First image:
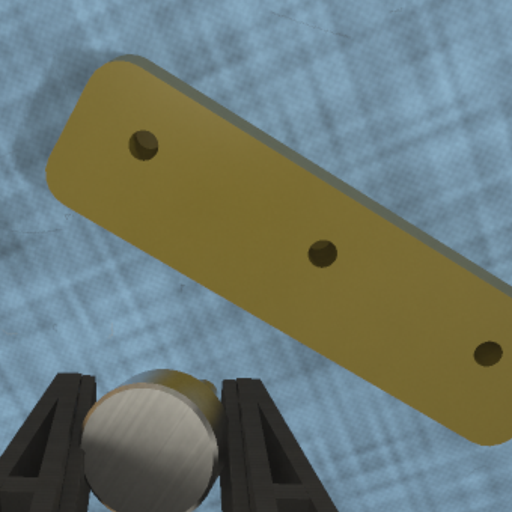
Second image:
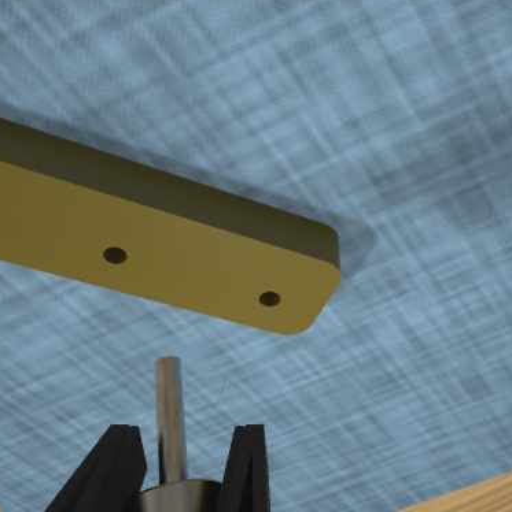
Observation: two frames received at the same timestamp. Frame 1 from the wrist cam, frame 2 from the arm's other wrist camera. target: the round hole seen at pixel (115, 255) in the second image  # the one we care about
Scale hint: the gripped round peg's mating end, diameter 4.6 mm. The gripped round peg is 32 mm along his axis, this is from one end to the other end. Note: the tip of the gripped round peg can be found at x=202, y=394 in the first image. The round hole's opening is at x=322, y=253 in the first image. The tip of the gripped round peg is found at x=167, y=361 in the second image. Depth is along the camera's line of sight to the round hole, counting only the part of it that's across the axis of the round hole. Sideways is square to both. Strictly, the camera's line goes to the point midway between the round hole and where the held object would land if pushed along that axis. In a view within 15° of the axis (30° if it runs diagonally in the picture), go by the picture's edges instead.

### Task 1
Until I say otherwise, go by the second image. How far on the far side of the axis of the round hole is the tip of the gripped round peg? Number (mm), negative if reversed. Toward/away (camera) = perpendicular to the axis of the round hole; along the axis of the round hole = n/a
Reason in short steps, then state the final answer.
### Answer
The second image: tip at x=167, y=361, round hole at x=115, y=255
The first image: tip at x=202, y=394, round hole at x=322, y=253
Let g be the gap along the axis, d the offset away from the second image's camera, and s the offset to the right in the second image
s ≈ 15.2 mm
In the second image it looks 16.2 mm out along the axis: 0.73 g + 0.69 d - 0.04 s = 16.2
In the first image it looks 15.1 mm out along the axis: 0.33 g - 0.71 d - 0.62 s = 15.1
Solving: g = 38.7 mm, d = -16.6 mm
=> -16.6
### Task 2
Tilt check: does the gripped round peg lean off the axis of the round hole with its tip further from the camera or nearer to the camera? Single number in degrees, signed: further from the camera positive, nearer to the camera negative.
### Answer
-12
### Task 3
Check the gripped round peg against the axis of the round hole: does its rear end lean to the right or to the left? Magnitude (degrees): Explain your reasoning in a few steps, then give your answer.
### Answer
Tip at x=167, y=361
20 mm back along its center line: x=173, y=478
If it were straight, that would be at x=146, y=468
The difference has a component of 31.1 px to the right
At about 6.34 px/mm, that's 31.1 / 6.34 = 4.9 mm
Its rear end leans asin(4.9 / 20) = 14° that way, so its tip points to the left
=> 14° right
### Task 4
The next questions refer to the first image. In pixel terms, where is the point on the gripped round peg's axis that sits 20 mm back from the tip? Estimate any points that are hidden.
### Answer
x=171, y=428
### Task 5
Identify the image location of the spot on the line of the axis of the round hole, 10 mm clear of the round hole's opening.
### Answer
x=327, y=272
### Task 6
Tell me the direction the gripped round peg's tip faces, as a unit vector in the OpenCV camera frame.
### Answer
[0.22, -0.12, 0.97]
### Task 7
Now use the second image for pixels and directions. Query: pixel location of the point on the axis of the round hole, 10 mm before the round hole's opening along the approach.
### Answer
x=104, y=288
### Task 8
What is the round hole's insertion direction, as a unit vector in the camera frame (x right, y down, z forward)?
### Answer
[-0.09, -0.56, 0.82]
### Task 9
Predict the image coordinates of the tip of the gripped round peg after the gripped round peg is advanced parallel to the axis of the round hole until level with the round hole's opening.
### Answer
x=195, y=217
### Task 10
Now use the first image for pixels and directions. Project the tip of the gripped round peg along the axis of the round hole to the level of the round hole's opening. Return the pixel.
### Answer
x=212, y=297
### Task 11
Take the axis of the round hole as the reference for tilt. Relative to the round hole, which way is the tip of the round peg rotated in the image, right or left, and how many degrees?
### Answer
Right, 7 degrees
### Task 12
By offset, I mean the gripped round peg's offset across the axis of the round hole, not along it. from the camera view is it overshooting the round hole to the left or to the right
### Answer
to the left
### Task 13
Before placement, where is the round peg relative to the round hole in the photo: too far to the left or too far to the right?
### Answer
It's too far to the left.
